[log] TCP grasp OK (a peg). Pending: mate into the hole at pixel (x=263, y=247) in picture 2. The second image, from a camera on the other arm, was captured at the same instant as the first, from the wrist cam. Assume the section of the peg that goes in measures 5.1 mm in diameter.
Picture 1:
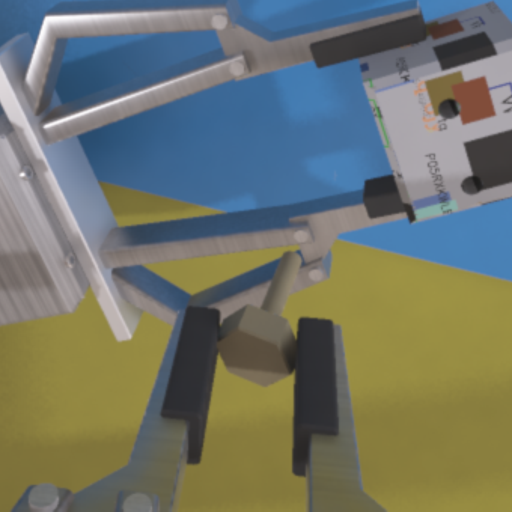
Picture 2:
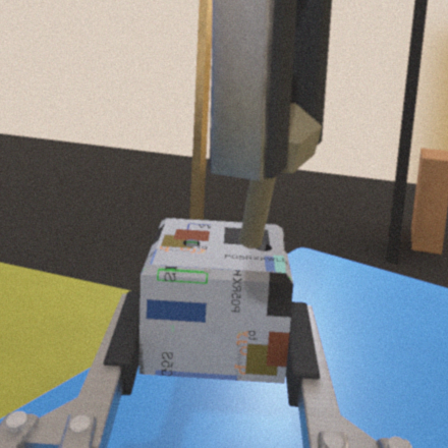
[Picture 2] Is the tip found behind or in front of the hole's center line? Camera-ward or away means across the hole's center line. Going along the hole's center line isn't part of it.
In front

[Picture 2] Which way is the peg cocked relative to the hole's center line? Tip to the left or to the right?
Left

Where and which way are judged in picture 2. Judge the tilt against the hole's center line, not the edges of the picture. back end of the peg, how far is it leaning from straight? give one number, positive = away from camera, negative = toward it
-17°

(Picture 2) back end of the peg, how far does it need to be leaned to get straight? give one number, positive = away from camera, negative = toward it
+17°

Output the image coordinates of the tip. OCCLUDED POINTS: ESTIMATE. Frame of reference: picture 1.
(292, 256)

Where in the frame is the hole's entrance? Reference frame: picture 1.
(472, 185)

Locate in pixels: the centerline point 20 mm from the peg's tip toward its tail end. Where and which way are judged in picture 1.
(268, 316)

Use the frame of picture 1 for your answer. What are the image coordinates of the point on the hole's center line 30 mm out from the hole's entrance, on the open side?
(498, 248)

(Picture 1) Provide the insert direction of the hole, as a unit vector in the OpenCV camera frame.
[0.08, -0.34, 0.94]

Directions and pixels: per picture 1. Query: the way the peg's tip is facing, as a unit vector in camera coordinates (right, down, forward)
[0.33, -0.48, 0.81]

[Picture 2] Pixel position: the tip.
(250, 243)

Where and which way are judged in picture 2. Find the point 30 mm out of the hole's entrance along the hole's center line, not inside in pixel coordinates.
(270, 157)

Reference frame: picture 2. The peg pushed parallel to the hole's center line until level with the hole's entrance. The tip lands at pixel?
(243, 332)

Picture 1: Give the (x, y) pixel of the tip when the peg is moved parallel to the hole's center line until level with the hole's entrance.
(294, 210)
